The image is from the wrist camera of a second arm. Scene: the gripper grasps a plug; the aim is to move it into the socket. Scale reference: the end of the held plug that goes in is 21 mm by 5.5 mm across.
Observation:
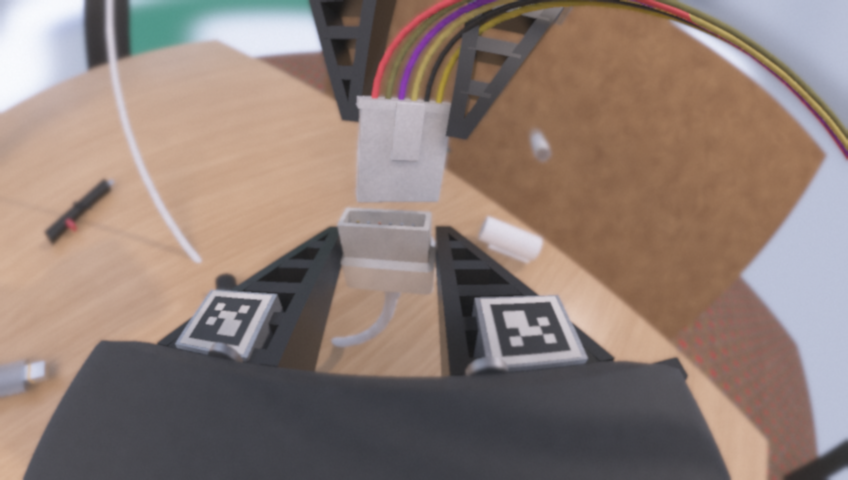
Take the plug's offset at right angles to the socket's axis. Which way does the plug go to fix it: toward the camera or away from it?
Toward the camera, 2 mm.

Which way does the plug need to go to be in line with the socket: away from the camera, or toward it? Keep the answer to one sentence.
It needs to go toward the camera.

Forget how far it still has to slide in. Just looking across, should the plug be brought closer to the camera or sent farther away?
closer

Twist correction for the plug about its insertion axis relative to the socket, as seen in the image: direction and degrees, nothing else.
clockwise 21°

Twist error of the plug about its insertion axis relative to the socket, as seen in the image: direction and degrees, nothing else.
counterclockwise 21°

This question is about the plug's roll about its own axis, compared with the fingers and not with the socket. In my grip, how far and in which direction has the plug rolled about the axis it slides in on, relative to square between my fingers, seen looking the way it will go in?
29° counterclockwise

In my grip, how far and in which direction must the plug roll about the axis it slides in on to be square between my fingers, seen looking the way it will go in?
29° clockwise

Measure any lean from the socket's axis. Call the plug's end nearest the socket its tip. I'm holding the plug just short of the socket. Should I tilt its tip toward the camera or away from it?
Away from the camera.

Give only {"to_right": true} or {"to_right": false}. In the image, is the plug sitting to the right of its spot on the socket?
{"to_right": true}

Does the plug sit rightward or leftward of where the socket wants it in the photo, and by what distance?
Rightward, 4 mm

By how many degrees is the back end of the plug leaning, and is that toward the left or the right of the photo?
9°, toward the right.

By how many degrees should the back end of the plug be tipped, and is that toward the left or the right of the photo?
9°, toward the left.
